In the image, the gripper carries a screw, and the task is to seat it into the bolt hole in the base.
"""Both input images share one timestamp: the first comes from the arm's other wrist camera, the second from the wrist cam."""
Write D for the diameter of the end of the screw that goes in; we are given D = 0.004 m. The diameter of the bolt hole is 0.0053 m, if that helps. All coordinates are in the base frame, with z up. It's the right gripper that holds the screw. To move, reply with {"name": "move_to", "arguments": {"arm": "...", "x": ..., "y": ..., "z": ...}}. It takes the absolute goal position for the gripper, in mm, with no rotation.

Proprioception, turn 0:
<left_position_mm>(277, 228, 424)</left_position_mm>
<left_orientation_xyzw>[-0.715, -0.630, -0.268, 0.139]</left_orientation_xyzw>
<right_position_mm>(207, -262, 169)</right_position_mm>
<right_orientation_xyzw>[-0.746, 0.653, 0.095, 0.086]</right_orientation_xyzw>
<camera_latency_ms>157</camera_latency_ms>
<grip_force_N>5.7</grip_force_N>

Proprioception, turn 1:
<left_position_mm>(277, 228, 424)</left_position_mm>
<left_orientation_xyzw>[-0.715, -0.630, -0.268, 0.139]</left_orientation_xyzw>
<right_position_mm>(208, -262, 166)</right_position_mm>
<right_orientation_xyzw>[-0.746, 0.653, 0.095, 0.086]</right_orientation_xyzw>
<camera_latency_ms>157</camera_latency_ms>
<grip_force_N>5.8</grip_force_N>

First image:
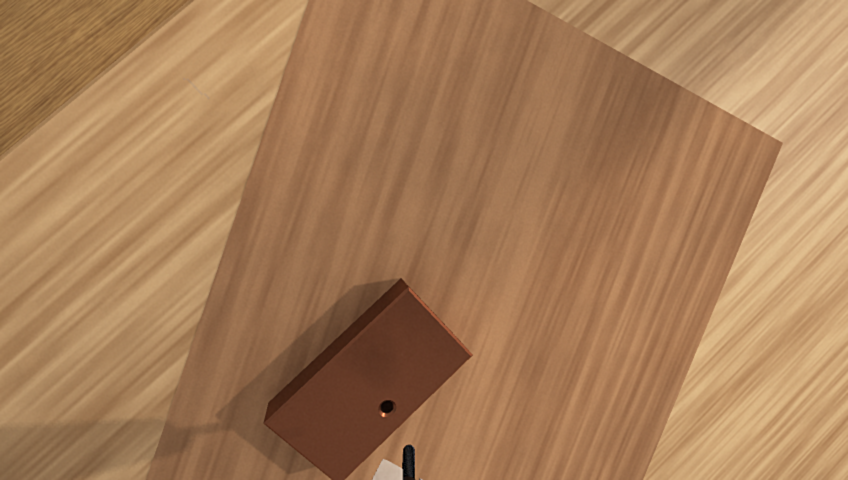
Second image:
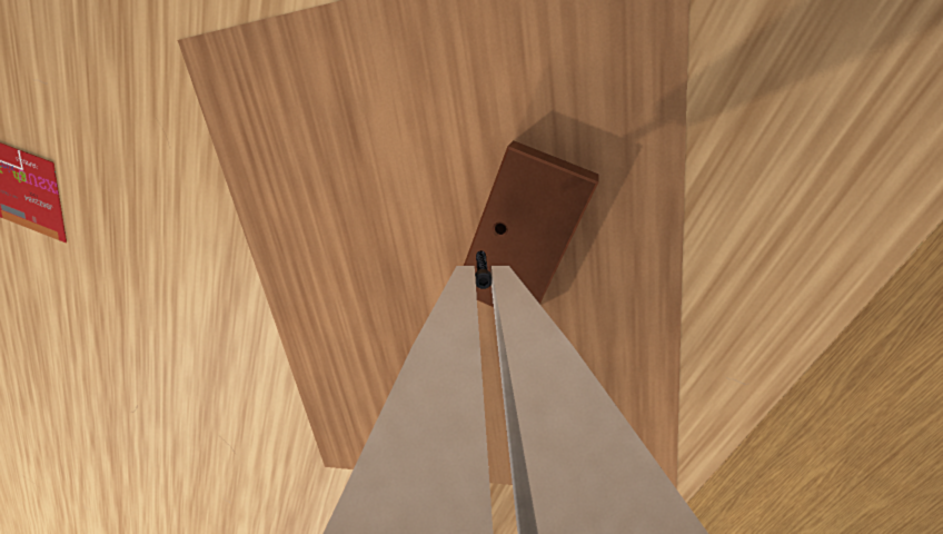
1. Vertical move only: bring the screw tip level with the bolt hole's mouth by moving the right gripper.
{"name": "move_to", "arguments": {"arm": "right", "x": 208, "y": -262, "z": 139}}
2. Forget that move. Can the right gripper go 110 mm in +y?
{"name": "move_to", "arguments": {"arm": "right", "x": 208, "y": -152, "z": 166}}
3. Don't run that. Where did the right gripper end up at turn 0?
(207, -262, 169)
